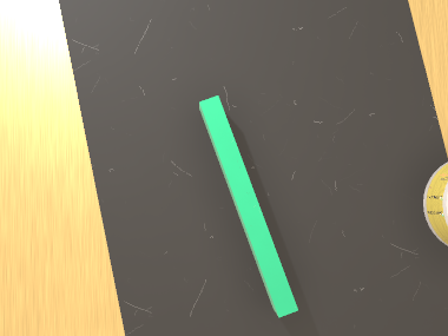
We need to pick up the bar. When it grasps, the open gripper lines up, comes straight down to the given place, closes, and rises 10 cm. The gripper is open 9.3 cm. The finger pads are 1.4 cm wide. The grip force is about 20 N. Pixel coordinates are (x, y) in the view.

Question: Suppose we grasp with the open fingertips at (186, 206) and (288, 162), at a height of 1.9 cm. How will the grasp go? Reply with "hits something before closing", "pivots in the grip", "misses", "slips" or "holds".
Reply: holds
